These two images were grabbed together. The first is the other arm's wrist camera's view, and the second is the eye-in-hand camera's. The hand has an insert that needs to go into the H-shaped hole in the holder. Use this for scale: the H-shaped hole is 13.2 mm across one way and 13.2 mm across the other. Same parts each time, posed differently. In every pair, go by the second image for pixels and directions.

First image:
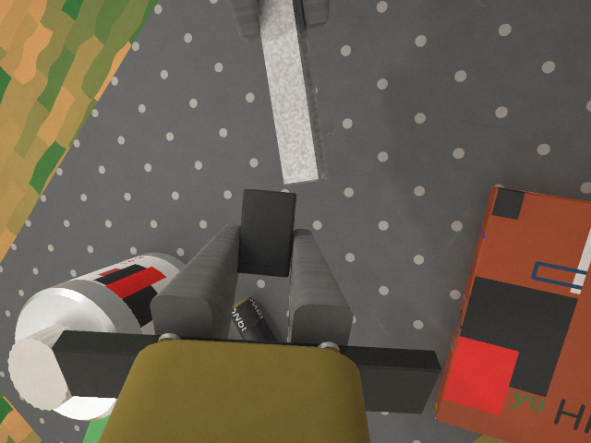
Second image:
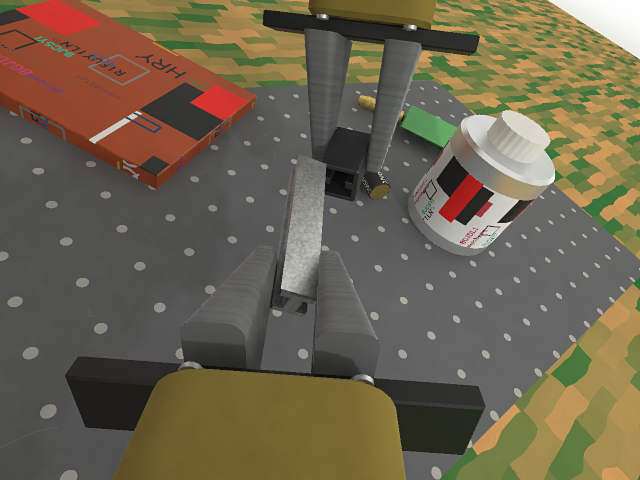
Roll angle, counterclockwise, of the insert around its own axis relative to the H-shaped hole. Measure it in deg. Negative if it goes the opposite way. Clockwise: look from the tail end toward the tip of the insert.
-20

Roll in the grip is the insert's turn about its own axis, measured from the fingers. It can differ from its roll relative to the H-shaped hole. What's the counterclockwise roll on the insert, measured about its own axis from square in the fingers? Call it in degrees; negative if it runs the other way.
-20

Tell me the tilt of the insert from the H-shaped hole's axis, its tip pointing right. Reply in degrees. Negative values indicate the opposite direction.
-13

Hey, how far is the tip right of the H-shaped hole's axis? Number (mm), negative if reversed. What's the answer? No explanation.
-14

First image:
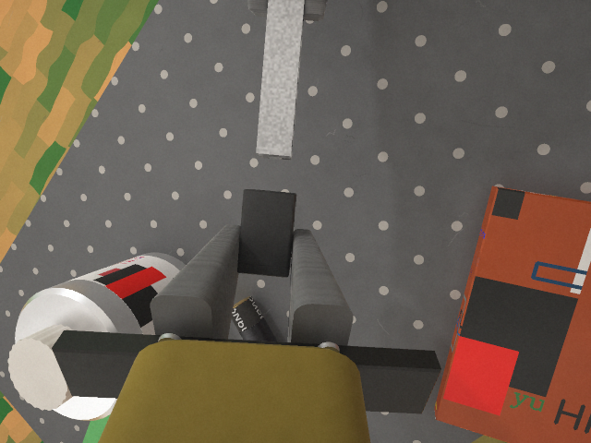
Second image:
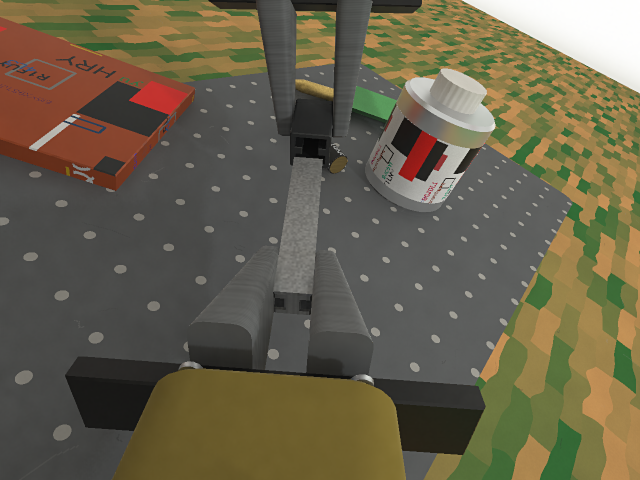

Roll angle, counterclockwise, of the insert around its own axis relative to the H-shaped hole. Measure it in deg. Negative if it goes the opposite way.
0

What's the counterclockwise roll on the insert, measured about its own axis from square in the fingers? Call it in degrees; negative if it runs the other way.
0

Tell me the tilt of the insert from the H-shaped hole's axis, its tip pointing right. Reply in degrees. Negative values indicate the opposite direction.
0

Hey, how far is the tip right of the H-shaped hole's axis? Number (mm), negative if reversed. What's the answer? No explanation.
0

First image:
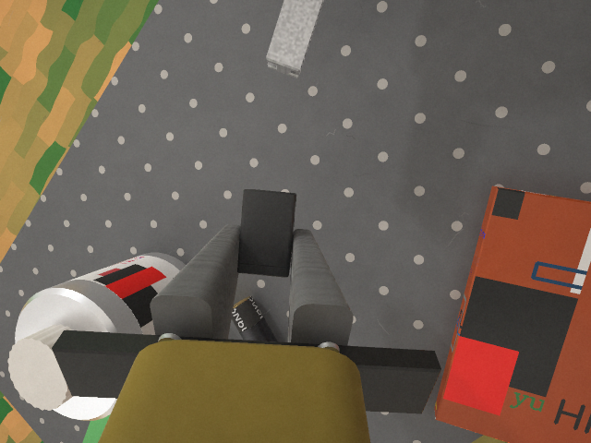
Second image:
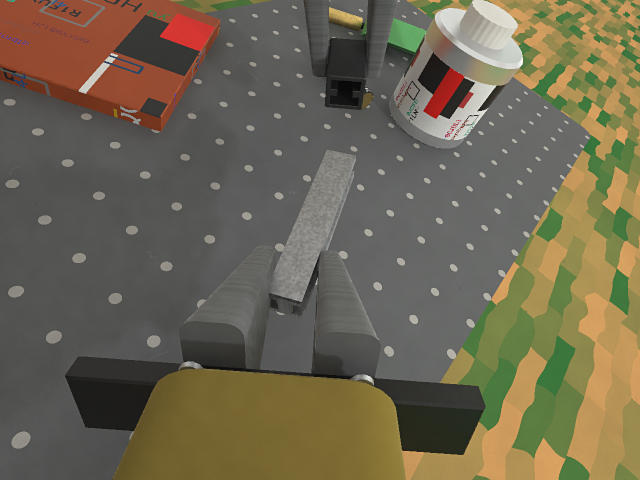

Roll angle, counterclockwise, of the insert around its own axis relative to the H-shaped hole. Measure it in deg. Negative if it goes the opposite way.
3

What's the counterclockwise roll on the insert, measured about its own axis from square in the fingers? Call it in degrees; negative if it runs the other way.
3

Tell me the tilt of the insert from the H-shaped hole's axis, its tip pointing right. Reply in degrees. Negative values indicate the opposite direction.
14

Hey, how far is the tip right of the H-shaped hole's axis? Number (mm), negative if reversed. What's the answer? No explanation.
0

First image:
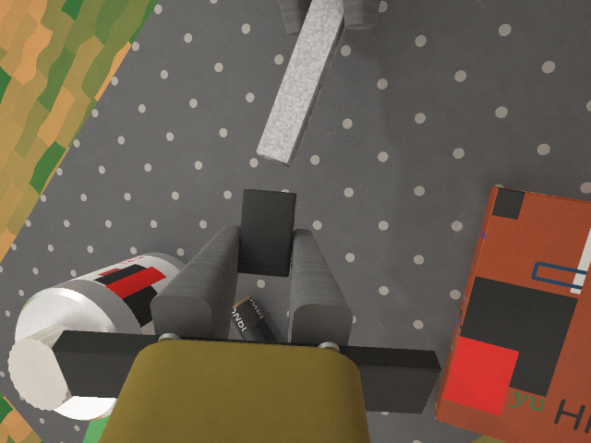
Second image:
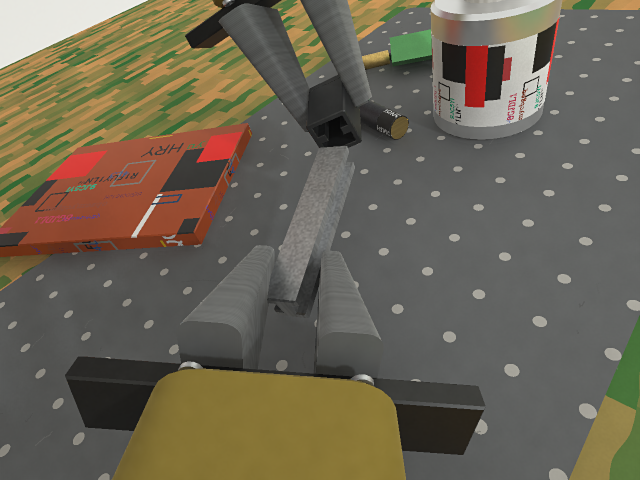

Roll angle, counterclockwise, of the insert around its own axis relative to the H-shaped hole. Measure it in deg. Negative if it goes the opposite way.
-9

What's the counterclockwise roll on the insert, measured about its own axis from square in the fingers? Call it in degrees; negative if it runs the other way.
23

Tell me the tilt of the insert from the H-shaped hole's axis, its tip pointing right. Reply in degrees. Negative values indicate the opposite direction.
14

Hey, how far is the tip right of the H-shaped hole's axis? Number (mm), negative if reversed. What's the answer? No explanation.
1

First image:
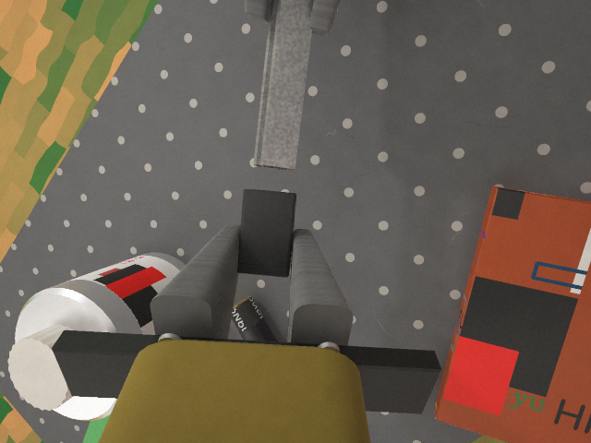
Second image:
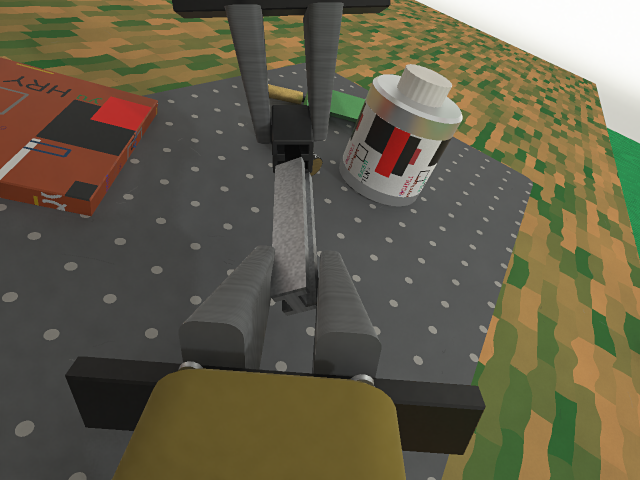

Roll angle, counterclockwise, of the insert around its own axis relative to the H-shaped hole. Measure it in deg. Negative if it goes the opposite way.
24

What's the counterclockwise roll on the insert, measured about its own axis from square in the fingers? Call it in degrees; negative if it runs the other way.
24

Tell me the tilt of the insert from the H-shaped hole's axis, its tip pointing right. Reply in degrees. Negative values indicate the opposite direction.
2

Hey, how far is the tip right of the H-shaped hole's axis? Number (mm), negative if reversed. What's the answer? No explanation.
0
